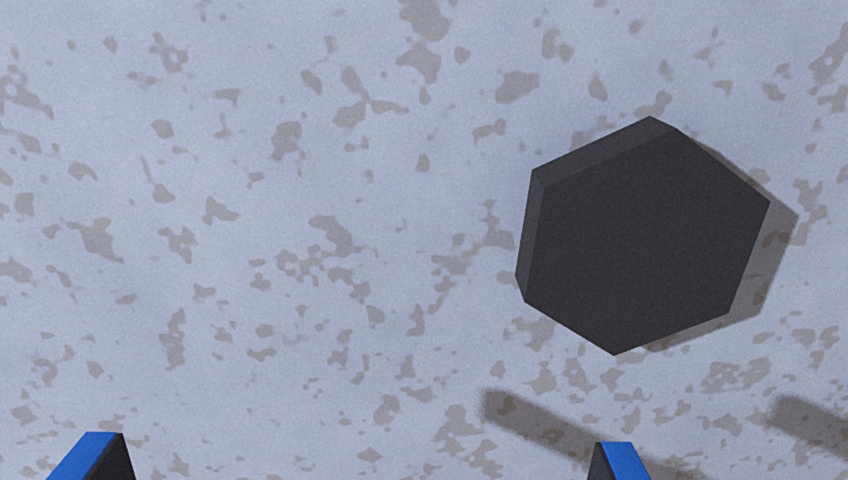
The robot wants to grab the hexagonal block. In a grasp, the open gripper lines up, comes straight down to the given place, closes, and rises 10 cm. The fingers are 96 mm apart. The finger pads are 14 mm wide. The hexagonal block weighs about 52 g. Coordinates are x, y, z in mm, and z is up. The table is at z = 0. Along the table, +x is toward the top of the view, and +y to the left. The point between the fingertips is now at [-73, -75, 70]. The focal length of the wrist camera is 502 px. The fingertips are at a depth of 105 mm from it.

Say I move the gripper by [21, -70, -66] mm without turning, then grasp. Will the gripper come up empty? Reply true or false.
false

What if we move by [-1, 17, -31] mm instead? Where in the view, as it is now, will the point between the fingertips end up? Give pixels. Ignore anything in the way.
[309, 368]

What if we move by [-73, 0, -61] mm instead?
[389, 467]

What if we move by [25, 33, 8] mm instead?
[157, 393]

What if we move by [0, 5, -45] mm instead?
[361, 334]
